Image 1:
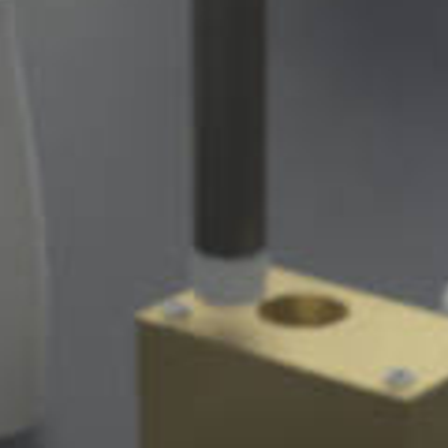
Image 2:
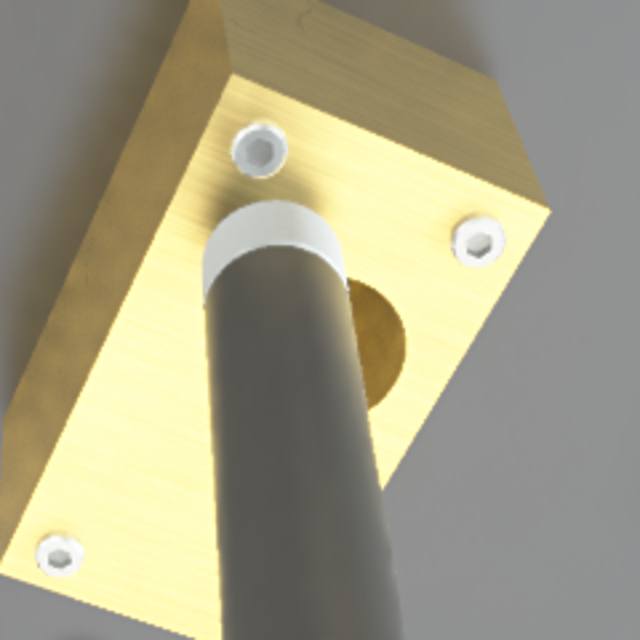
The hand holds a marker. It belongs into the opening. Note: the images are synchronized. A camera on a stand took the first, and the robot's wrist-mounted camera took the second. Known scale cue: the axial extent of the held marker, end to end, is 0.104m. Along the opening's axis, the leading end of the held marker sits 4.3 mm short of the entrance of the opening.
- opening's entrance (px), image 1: (302, 310)
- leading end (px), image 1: (230, 295)
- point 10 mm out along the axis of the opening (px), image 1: (303, 262)
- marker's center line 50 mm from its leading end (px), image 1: (228, 47)
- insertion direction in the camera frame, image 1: [0.02, 0.93, 0.37]
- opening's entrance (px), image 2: (321, 353)
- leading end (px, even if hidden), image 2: (271, 262)
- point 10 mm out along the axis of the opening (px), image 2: (331, 402)
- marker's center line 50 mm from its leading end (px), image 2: (303, 548)
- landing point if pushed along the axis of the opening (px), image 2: (267, 242)
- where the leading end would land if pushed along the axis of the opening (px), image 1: (230, 316)

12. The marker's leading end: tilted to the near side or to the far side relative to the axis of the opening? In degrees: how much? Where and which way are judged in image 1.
far side, 1.6°

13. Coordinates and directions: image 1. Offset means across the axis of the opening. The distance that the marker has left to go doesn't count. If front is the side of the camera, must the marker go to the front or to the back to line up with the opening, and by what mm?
To the back, 3.1 mm.

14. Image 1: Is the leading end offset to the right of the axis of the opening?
no

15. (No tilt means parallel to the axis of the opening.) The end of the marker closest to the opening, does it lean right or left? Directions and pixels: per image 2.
It leans right.

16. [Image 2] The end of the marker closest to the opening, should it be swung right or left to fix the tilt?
It should be swung left.
